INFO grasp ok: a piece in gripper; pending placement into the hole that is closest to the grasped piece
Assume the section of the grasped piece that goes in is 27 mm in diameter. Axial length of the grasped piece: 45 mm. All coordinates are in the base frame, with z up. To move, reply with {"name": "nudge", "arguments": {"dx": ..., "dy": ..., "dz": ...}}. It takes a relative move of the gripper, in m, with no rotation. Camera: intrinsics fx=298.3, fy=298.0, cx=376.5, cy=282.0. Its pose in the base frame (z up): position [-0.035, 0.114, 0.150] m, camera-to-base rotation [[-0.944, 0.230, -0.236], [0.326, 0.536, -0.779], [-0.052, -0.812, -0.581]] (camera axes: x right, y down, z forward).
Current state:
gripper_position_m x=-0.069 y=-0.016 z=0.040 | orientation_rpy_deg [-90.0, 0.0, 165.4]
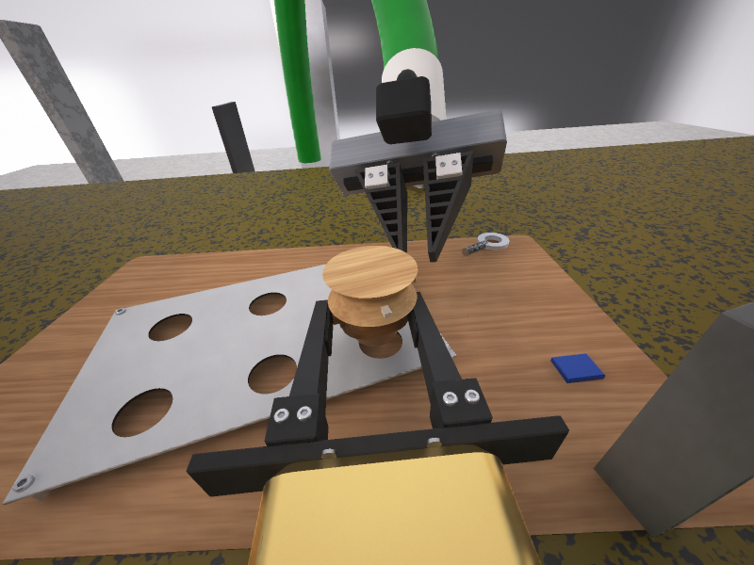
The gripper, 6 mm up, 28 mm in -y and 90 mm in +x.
{"name": "nudge", "arguments": {"dx": 0.090, "dy": -0.028, "dz": 0.006}}
